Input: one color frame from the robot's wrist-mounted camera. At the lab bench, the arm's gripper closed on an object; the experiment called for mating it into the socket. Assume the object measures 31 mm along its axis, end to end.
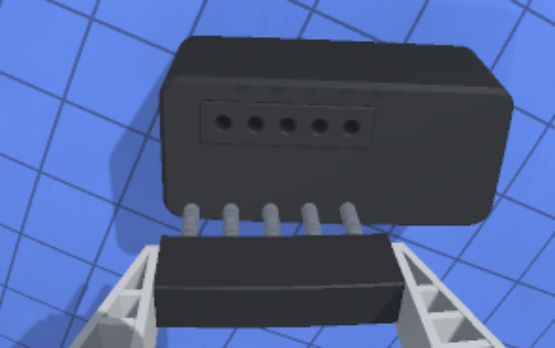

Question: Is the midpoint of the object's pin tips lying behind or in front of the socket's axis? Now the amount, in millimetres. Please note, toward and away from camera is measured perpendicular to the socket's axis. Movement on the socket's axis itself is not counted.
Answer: Behind, 3.4 mm
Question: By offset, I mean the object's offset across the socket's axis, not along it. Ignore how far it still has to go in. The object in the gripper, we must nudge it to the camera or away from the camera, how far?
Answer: To the camera, 3.4 mm.
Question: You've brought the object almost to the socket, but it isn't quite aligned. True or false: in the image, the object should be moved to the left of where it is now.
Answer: False
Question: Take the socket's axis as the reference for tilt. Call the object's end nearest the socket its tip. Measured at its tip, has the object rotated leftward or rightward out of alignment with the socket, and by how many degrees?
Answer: Leftward, 4°
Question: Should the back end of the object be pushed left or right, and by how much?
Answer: Left, 4°
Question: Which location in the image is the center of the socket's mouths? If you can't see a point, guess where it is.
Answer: (287, 126)
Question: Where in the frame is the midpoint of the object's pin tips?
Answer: (270, 210)
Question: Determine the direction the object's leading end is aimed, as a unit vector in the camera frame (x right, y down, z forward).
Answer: [0.00, -0.36, 0.93]
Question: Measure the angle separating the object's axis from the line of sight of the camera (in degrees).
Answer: 32°
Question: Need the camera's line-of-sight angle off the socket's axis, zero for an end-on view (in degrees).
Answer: 25°
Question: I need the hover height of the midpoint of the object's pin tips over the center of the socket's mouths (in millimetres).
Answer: 32.8 mm
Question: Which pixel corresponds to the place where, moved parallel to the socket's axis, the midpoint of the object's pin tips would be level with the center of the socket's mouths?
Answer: (271, 138)
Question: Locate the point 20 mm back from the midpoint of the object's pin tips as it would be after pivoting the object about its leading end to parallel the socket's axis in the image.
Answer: (268, 270)
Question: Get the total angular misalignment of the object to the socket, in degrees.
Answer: 4°
